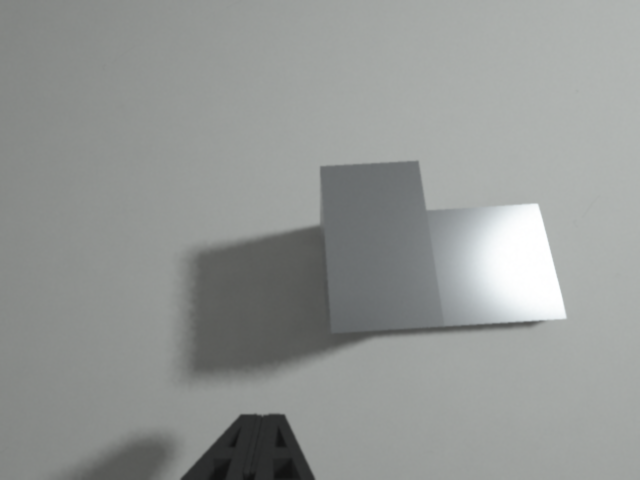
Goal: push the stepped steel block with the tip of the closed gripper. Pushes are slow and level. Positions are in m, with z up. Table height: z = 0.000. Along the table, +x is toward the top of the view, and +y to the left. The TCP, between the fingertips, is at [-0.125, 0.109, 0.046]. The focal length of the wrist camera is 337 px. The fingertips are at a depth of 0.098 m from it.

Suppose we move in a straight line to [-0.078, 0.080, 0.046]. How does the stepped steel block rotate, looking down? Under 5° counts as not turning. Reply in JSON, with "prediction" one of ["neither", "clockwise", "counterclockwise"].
{"prediction": "clockwise"}
